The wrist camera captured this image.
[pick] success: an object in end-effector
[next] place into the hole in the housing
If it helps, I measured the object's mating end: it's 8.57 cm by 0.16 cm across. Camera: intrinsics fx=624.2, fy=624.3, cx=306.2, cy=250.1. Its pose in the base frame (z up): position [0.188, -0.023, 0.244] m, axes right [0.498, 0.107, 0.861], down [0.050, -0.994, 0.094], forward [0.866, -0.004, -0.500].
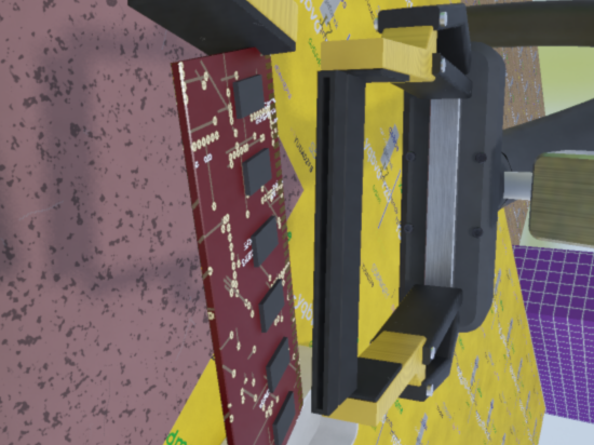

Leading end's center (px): (285, 243)
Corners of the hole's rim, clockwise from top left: (322, 84), (330, 84), (323, 403), (316, 402)
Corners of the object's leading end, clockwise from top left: (263, 55), (271, 54), (303, 398), (297, 397)
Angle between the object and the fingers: 24.7 degrees
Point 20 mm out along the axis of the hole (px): (289, 261)
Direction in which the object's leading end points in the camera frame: [0.25, -0.36, 0.90]
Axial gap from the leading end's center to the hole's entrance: 21.1 mm
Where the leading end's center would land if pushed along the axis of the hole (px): (321, 233)
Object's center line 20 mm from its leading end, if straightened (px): (241, 256)
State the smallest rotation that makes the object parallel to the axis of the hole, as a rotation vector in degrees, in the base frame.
[0, -9, -13]
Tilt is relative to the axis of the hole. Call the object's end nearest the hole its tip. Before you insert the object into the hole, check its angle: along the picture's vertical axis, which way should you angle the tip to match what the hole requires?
Down
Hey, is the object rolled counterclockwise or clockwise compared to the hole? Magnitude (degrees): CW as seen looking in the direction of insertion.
1.2 degrees counterclockwise
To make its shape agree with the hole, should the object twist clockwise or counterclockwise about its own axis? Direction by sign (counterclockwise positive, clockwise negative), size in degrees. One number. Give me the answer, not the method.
-1.2
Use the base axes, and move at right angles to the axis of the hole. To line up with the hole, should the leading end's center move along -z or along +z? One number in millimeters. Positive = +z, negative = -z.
0.6
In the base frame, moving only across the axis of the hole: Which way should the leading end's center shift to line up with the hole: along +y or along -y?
-y
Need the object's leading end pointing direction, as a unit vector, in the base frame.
[0.89, 0.38, -0.27]
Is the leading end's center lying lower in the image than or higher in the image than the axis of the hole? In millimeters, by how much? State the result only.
4.0 mm higher
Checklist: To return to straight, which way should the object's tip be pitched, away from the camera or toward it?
The tip should be pitched 3.8° toward the camera.
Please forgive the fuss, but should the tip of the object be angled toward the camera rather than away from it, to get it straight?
Yes
